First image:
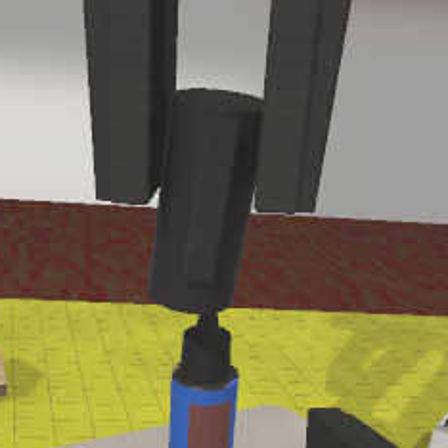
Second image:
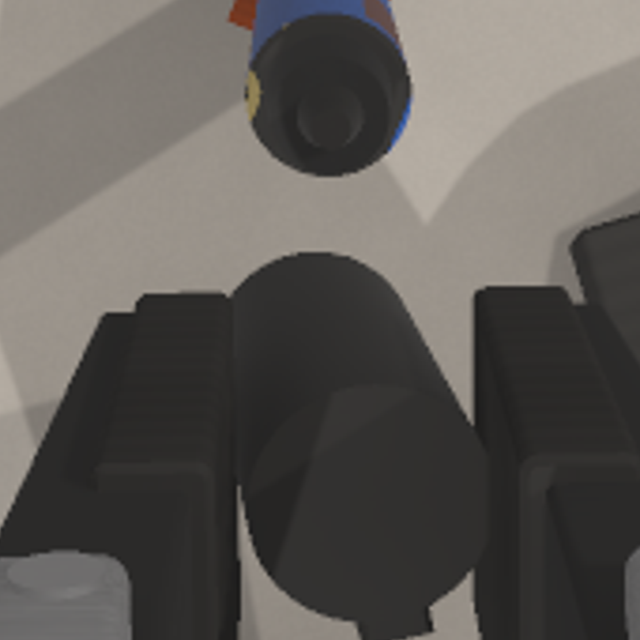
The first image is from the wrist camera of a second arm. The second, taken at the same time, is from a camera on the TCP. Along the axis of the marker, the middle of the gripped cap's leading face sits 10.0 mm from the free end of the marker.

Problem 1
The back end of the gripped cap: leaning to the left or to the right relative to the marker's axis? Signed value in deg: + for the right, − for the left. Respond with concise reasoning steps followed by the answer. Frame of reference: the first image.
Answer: Leading end at (190, 295)
30 mm back along its center line: (215, 134)
If it were straight, that would be at (197, 132)
The difference has a component of 18.3 px to the right
At about 5.97 px/mm, that's 18.3 / 5.97 = 3.1 mm
Its back end leans asin(3.1 / 30) = 6° that way, so its leading end points to the left
Final answer: 6
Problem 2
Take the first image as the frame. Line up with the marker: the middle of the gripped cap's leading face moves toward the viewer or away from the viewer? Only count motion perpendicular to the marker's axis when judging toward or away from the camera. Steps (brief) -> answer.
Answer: Leading end at (190, 295), marker at (208, 309)
Gap along the axis ≈ 10.0 mm
Pushed straight on, it lands at (188, 342)
Its miss has a component of 33.9 px toward the viewer
Scale that way ≈ 2.17 px/mm
Offset = 33.9 / 2.17 = 15.6 mm
Final answer: away
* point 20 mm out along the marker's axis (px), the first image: (214, 217)
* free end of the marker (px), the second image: (331, 129)
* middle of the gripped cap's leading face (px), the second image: (312, 349)
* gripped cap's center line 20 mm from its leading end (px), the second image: (342, 428)
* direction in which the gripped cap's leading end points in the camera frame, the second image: [-0.12, -0.23, 0.97]
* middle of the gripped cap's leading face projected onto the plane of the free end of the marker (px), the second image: (312, 315)
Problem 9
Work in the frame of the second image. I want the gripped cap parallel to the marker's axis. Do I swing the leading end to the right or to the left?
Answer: right
